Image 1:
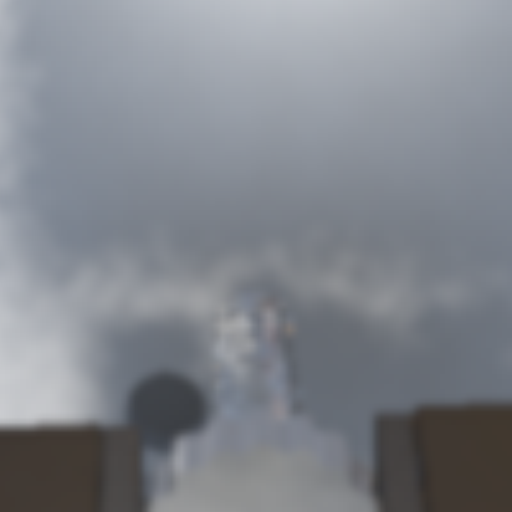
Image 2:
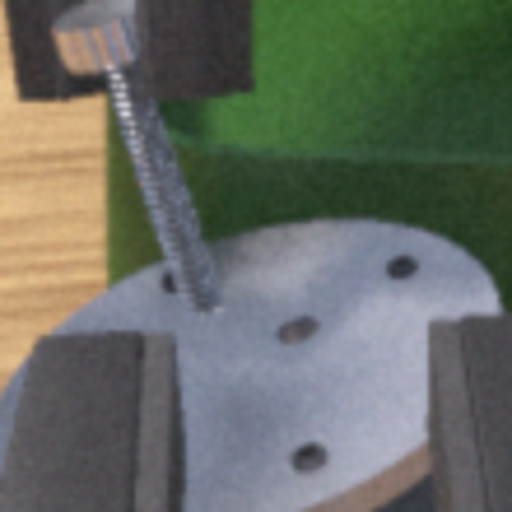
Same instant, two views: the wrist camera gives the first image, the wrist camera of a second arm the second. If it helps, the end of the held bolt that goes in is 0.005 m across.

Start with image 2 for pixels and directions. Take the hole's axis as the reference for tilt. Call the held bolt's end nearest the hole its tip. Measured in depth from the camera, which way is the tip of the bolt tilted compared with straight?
Toward the camera

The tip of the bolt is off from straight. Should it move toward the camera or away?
away

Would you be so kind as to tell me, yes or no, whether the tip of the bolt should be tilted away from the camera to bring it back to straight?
Yes

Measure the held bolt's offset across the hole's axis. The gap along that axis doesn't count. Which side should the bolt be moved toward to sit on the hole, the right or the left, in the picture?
right

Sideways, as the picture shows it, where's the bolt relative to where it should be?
Too far left

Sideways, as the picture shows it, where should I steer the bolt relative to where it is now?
Further right

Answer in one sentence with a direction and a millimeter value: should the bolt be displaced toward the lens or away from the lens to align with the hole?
It should be displaced 0.7 mm away from the lens.
